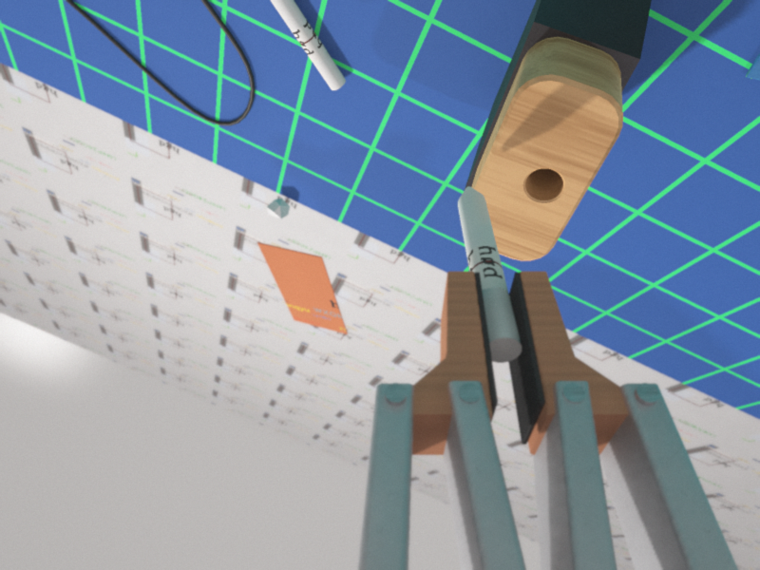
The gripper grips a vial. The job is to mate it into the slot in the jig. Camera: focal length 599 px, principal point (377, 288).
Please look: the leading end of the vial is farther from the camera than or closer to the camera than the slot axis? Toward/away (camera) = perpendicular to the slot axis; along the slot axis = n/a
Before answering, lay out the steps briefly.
Leading end at (468, 189), slot at (544, 185)
Gap along the axis ≈ 7.3 mm
Pushed straight in, it lands at (472, 177)
Its miss has a component of 5.2 px farther from the camera
Scale that way ≈ 2.7 px/mm
Offset = 5.2 / 2.7 = 1.9 mm
Answer: Farther
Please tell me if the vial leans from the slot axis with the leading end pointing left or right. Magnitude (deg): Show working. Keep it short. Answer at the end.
Leading end at (468, 189)
50 mm back along its center line: (490, 293)
If it were straight, that would be at (437, 289)
The difference has a component of 52.6 px right
At about 3.89 px/mm, that's 52.6 / 3.89 = 13.5 mm
Its tail end leans asin(13.5 / 50) = 16° that way, so its leading end points left
Answer: Left, 16 degrees
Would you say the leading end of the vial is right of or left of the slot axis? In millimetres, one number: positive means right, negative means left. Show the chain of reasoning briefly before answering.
Leading end at (468, 189), slot at (544, 185)
Gap along the axis ≈ 7.3 mm
Pushed straight in, it lands at (472, 177)
Its miss has a component of 71.8 px left
Scale that way ≈ 3.12 px/mm
Offset = 71.8 / 3.12 = 23.0 mm
Answer: -23.0
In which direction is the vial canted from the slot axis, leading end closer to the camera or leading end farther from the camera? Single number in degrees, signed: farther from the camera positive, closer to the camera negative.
1
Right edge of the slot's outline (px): (562, 189)
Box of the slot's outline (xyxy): [525, 169, 563, 201]
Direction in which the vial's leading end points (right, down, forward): [0.00, -0.66, 0.75]
